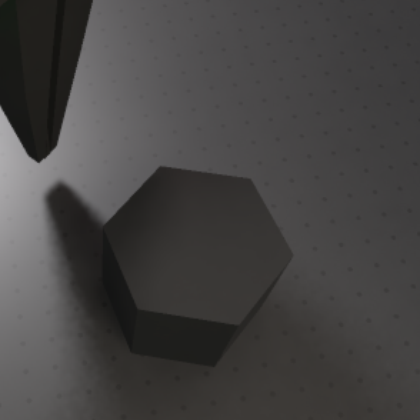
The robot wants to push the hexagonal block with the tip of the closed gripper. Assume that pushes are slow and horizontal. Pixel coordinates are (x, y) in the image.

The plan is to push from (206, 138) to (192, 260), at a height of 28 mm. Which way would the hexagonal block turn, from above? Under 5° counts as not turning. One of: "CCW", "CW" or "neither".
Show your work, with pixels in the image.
In the image, it goes mostly down.
The center of mass is at (188, 269). Projected to the push's height, it's at (193, 253).
The push's line passes through the center of mass.
Pushing down, through the center of mass, slides it with almost no turn.
Answer: neither
